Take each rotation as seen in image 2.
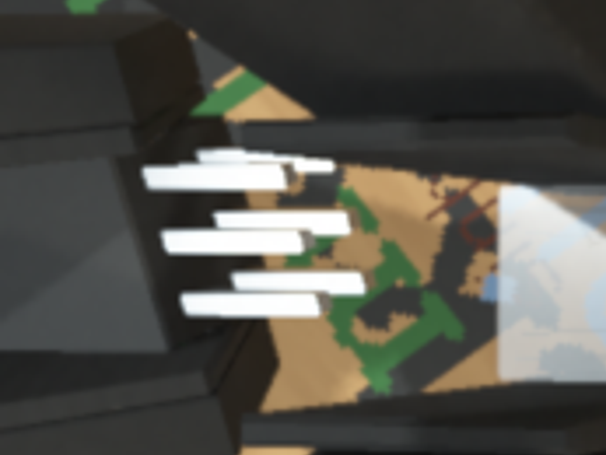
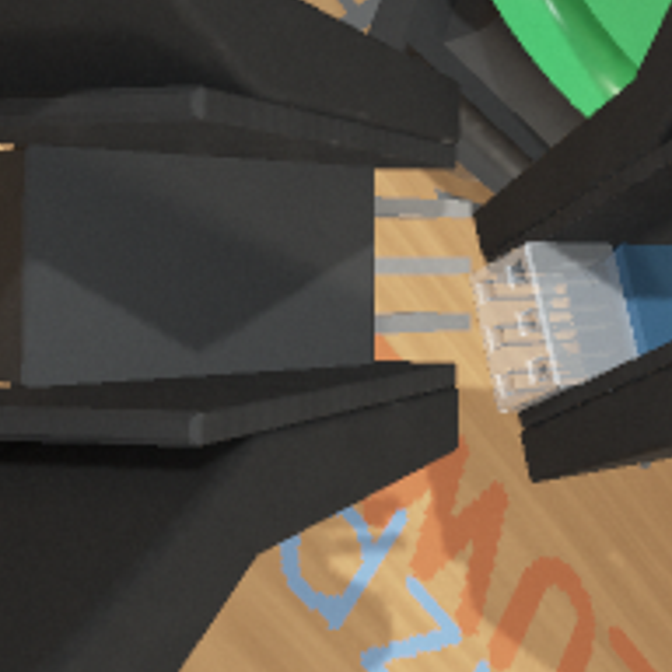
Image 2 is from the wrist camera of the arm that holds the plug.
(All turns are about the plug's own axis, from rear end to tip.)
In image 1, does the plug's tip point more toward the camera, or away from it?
toward
